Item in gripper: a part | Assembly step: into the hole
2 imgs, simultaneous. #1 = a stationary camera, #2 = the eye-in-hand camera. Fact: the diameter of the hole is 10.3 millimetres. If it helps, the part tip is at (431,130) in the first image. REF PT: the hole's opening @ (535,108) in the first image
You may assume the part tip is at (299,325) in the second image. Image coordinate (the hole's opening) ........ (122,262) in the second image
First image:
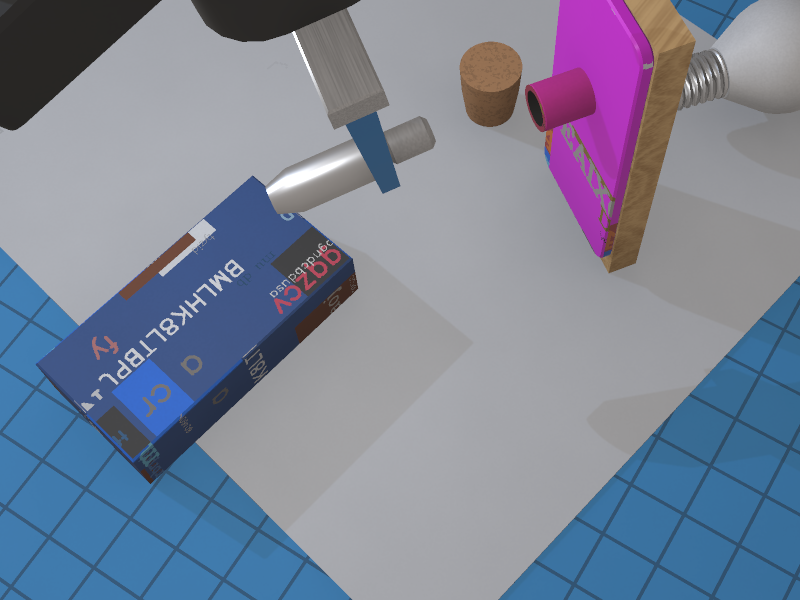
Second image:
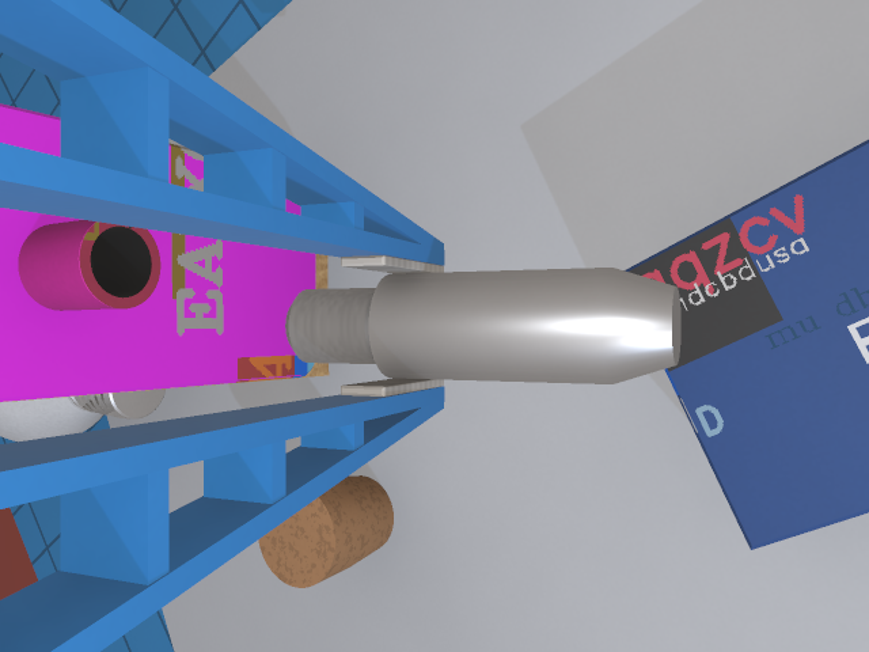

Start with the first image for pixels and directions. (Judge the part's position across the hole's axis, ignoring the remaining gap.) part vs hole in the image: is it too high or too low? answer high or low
high

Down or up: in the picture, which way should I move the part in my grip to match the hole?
down

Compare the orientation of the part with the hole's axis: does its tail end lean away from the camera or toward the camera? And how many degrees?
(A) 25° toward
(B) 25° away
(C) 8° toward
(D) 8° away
D

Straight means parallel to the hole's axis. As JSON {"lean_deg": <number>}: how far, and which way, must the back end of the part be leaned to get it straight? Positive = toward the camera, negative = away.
{"lean_deg": 8}

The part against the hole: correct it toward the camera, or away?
toward the camera

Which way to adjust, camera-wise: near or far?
Near.
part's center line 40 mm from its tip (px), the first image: (300,187)
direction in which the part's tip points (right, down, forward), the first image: [0.92, -0.40, -0.03]
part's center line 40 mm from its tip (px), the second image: (596,325)
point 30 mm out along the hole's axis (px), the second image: (275,249)
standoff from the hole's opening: 27.2 mm
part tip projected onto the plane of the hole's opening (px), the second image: (165,328)
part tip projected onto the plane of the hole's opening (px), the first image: (520,98)
